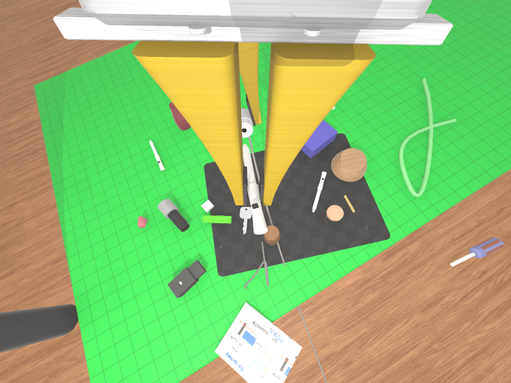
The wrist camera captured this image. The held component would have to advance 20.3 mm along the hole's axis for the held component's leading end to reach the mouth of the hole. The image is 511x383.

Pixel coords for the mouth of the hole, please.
(244, 130)
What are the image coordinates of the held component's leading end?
(244, 145)
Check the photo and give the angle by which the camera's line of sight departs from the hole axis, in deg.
37°
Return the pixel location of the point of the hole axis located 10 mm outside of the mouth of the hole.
(244, 137)
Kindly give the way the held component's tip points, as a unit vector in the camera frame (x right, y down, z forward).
[-0.15, -0.78, 0.61]
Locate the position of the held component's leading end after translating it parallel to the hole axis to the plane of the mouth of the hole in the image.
(243, 130)
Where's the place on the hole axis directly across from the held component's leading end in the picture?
(245, 145)
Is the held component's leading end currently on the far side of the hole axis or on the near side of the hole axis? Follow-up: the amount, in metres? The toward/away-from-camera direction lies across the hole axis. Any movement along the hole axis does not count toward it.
far side, 0.0002 m
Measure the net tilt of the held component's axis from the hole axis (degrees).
5°
